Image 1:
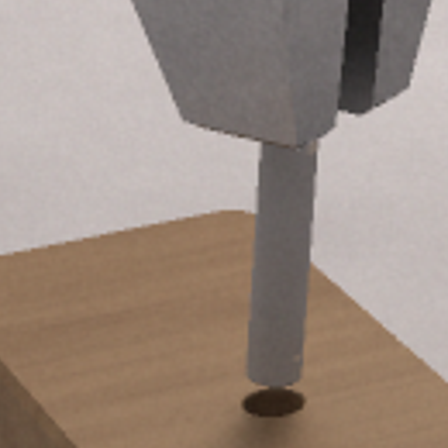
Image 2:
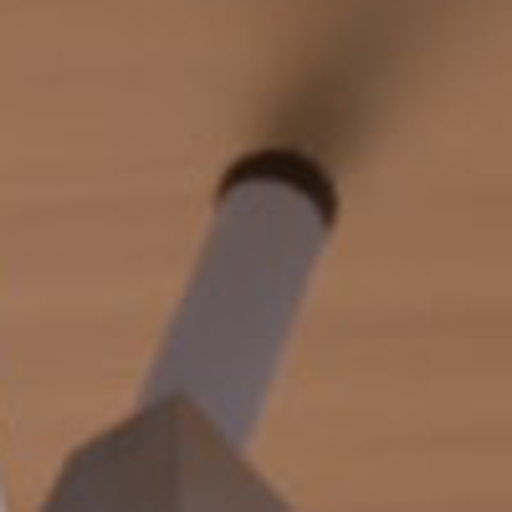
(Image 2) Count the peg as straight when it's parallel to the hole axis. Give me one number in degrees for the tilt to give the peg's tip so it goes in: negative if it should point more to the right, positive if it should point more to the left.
+7°

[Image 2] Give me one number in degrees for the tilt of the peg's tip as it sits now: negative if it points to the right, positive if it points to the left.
-7°

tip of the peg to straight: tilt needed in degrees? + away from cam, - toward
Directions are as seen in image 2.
+5°
